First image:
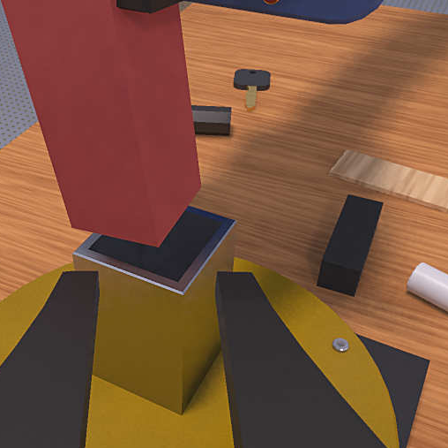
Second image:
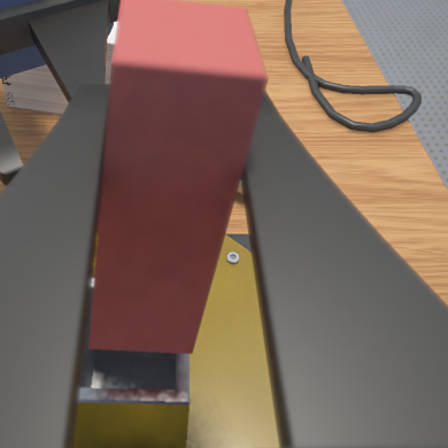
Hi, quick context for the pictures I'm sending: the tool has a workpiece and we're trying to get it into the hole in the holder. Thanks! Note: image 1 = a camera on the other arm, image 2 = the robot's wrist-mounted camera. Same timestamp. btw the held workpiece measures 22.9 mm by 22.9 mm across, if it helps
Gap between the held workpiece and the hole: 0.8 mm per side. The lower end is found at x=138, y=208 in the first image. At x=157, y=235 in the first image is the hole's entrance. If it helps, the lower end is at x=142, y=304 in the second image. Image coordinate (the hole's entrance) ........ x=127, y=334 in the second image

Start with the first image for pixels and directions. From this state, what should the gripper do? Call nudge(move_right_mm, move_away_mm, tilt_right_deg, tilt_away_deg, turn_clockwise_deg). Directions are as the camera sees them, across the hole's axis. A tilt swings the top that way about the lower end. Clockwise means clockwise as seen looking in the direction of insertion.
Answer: nudge(4.4, 0.5, 7, 0, 2)
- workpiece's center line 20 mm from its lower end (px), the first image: x=122, y=135
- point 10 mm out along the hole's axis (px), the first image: x=156, y=202
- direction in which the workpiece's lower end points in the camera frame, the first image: [0.14, 0.74, 0.65]
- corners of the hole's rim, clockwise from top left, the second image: x=85, y=286, x=178, y=288, x=177, y=390, x=68, y=387
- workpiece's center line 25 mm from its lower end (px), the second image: x=153, y=234
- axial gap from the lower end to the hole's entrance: 8.8 mm
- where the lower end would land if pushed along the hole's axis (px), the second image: x=142, y=324
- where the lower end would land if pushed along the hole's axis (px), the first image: x=139, y=237
